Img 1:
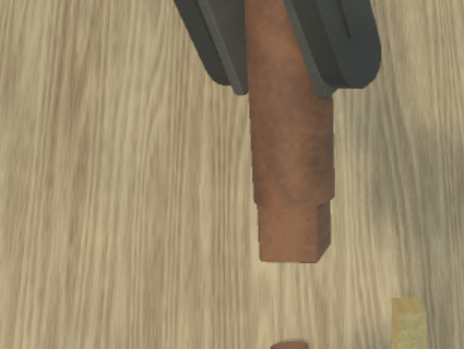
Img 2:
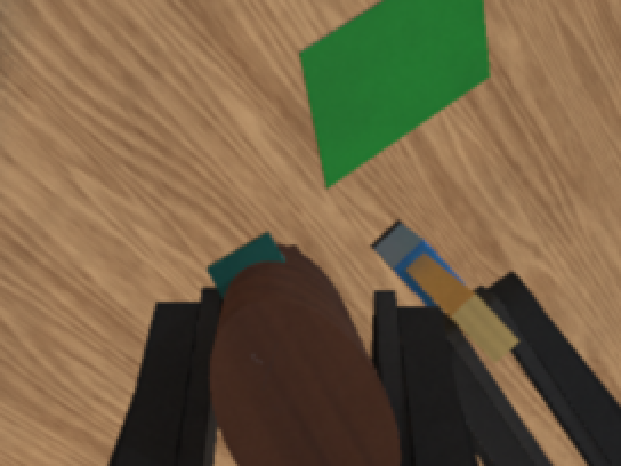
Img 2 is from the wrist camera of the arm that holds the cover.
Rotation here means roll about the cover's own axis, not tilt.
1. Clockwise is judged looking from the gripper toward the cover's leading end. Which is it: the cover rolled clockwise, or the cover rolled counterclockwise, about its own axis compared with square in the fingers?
counterclockwise
